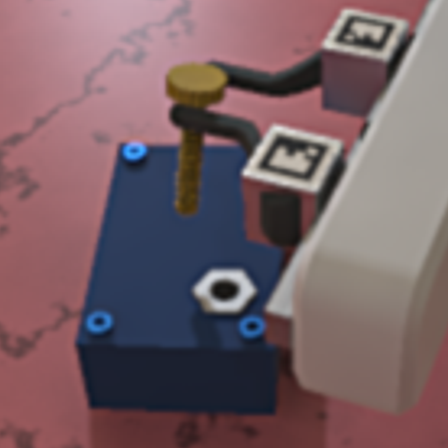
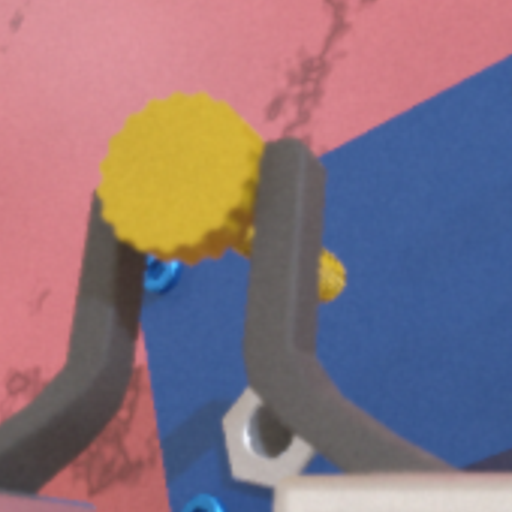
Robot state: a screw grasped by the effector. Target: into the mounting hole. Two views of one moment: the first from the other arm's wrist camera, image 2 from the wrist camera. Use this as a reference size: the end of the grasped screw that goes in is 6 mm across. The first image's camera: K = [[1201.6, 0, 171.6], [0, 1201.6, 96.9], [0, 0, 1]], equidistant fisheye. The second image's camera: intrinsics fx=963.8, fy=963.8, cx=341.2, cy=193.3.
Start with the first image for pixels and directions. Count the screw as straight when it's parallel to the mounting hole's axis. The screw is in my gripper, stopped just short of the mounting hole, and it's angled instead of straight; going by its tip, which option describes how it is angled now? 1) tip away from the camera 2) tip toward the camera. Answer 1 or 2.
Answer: 2
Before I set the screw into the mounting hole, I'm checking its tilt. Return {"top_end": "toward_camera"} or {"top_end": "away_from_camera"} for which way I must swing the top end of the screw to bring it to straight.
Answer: {"top_end": "toward_camera"}
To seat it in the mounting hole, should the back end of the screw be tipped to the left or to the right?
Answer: left
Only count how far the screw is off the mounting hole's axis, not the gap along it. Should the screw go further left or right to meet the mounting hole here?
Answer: right
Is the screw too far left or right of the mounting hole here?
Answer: left
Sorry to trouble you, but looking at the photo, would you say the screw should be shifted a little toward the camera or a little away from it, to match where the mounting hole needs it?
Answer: toward
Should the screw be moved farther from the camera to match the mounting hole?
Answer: No
